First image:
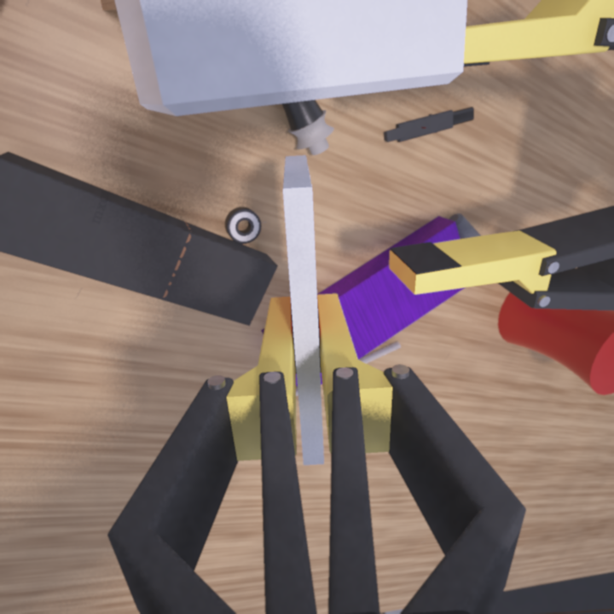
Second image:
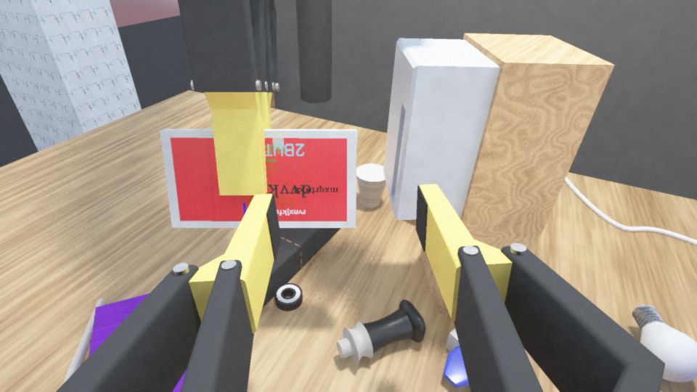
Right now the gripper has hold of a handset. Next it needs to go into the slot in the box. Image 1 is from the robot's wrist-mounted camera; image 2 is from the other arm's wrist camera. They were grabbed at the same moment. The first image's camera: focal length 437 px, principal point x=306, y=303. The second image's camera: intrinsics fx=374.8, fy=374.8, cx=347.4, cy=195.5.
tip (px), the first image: x=296, y=169
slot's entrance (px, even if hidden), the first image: x=302, y=93
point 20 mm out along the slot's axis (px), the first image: x=309, y=169
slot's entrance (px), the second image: x=397, y=157
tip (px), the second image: x=356, y=179
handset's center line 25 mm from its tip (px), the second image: x=310, y=179
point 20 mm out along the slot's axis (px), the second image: x=360, y=156
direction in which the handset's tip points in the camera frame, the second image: [1.00, 0.00, 0.01]
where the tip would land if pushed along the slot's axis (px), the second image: x=395, y=179
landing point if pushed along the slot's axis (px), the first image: x=288, y=94
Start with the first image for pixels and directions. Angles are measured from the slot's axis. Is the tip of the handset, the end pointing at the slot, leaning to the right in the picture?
Yes
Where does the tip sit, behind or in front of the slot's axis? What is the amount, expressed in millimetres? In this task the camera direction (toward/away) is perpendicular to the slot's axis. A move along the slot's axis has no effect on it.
13.3 mm behind
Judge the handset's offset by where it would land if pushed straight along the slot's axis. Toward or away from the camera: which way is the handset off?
Away from the camera
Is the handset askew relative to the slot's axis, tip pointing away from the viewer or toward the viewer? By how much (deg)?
1 degree toward
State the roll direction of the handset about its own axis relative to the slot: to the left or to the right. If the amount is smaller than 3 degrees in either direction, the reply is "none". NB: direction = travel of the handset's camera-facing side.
left
